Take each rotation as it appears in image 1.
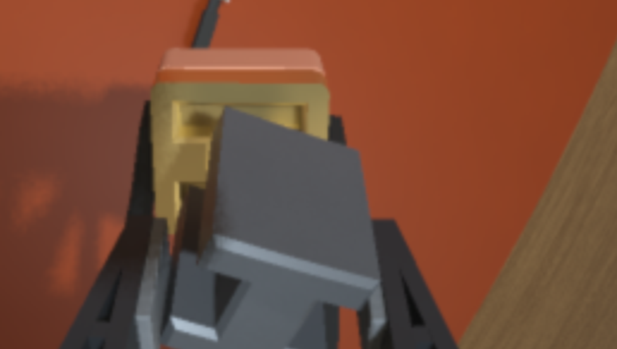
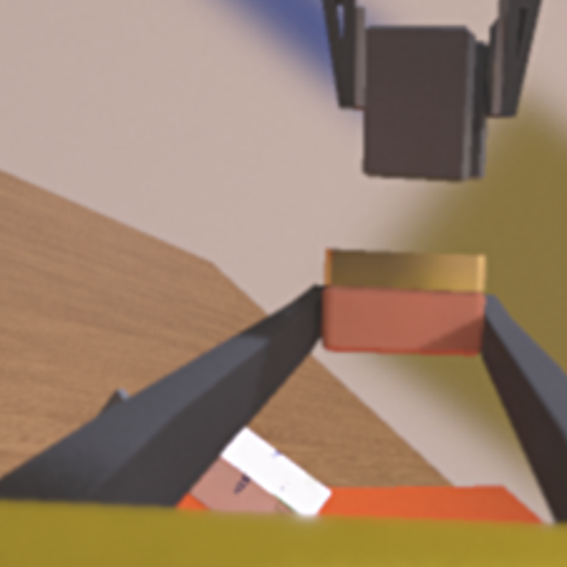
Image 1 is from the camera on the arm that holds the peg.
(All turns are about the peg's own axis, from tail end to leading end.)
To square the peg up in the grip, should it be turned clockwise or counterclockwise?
Counterclockwise

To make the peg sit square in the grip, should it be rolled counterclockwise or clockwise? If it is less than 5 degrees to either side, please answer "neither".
Counterclockwise
